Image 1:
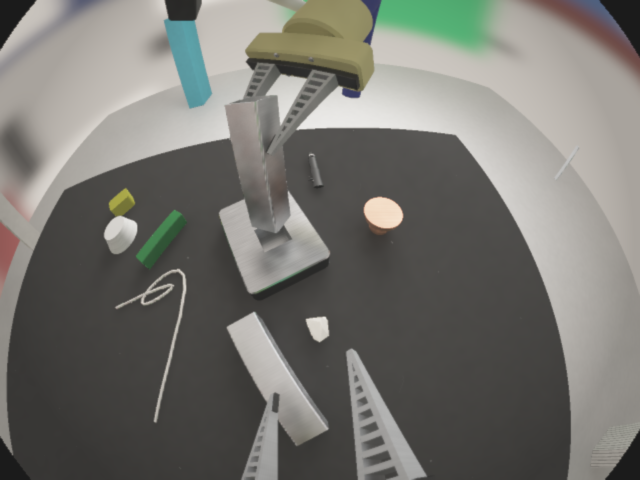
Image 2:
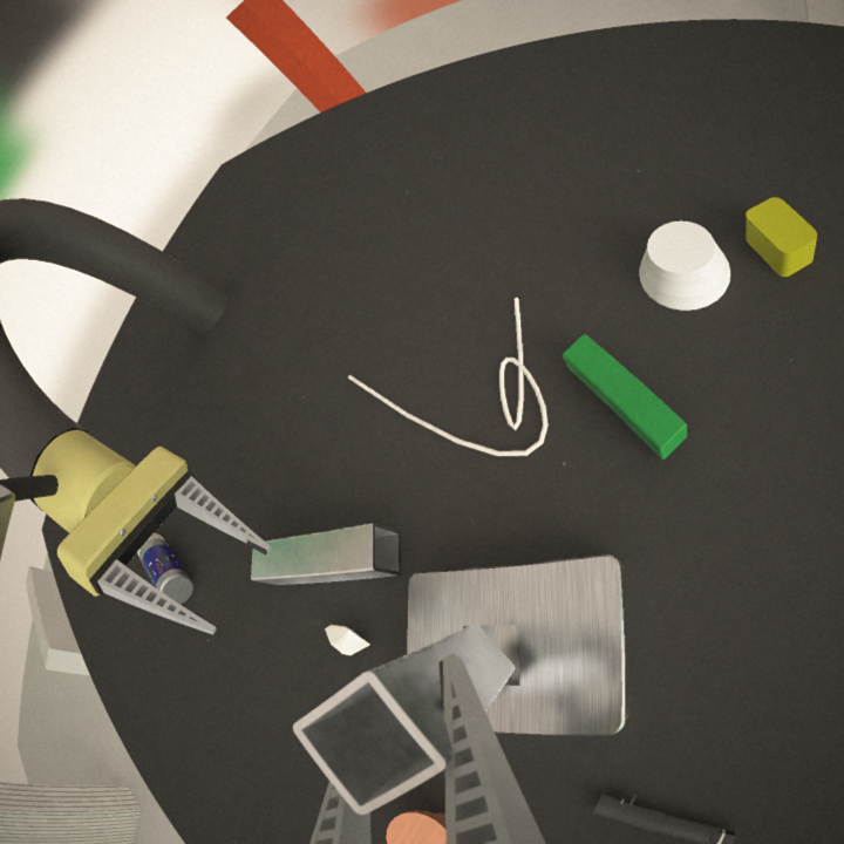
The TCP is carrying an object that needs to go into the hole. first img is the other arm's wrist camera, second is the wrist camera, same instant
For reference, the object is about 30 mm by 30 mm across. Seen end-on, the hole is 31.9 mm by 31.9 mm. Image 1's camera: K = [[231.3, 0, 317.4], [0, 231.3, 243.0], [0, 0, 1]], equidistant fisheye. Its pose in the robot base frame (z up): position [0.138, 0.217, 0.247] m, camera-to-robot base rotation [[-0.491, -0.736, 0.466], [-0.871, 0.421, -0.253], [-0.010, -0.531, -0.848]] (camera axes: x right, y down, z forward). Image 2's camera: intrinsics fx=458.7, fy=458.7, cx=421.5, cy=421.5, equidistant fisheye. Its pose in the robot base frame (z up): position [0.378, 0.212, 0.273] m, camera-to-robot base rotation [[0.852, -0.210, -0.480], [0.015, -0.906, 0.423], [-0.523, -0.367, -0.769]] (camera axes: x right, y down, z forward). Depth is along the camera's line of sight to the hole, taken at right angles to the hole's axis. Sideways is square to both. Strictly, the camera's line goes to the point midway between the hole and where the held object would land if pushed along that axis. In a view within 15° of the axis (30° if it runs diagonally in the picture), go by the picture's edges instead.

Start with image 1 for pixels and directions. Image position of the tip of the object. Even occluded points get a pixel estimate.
(271, 220)
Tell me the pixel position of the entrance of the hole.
(272, 234)
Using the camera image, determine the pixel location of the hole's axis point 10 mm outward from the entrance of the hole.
(270, 229)
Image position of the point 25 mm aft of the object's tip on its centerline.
(267, 199)
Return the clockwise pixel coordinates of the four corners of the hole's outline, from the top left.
(253, 230), (280, 218), (292, 239), (264, 252)
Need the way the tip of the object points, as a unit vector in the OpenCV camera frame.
[0.03, 0.72, 0.69]
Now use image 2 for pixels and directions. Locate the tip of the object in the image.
(472, 664)
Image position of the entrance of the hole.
(490, 655)
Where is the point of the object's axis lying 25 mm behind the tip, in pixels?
(459, 675)
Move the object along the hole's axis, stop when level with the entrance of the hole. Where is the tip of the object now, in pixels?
(491, 660)
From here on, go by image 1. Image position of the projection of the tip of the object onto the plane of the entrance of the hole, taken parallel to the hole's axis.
(274, 233)
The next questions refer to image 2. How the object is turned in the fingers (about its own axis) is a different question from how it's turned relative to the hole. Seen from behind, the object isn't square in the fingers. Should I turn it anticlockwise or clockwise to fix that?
clockwise
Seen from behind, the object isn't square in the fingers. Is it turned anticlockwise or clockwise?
anticlockwise
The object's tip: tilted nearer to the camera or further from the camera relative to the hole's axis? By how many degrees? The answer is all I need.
11 degrees further
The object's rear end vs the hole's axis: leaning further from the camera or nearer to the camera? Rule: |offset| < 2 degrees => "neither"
nearer
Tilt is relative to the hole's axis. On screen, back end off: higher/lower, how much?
Lower, 8°
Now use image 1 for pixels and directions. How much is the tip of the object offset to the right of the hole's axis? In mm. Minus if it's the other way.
2.7
